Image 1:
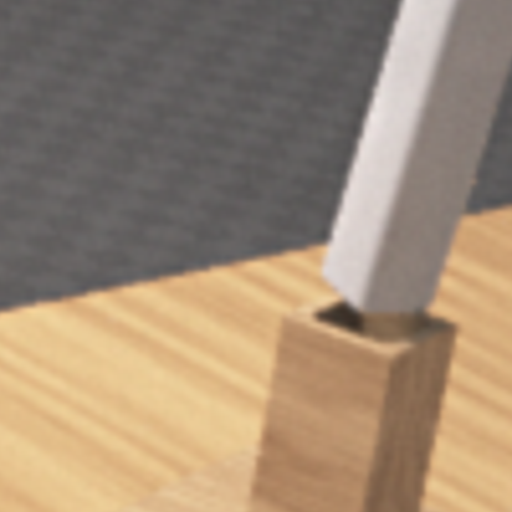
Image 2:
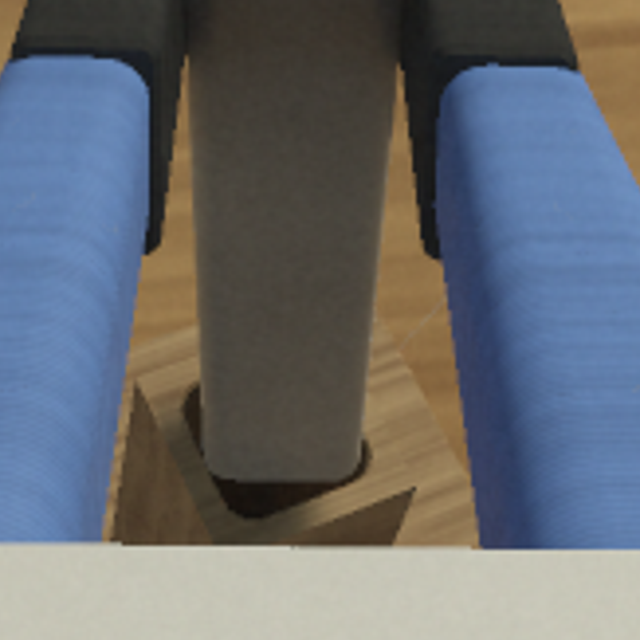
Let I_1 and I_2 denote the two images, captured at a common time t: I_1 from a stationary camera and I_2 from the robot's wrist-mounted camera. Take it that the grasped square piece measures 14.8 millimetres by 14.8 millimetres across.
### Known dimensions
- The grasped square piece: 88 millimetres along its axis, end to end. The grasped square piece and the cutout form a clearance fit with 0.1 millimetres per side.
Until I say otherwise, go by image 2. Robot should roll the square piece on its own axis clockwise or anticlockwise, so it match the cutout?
anticlockwise
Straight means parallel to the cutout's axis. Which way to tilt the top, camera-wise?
Away from the camera.
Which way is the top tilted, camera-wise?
Toward the camera.
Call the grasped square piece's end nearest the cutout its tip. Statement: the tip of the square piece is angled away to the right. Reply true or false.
true
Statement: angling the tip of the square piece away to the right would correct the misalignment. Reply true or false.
false
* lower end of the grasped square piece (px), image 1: (375,293)
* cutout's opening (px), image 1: (371,319)
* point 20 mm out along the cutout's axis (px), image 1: (393,203)
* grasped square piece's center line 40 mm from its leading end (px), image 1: (446,67)
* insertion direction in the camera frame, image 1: [-0.08, 0.86, 0.51]
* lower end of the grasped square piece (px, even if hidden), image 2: (282,411)
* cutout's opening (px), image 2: (275,431)
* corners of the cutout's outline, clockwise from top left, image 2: (173,392), (312,342), (378,471), (237,526)
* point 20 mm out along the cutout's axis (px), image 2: (302,333)
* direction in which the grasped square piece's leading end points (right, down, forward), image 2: [-0.04, 0.54, 0.84]
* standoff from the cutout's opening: 4.5 mm
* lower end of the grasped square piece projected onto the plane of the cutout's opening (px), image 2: (277,432)
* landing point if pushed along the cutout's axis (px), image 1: (370,319)
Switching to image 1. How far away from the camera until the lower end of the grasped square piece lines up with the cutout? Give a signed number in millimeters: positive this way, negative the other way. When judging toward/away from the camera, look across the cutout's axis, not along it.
-0.1
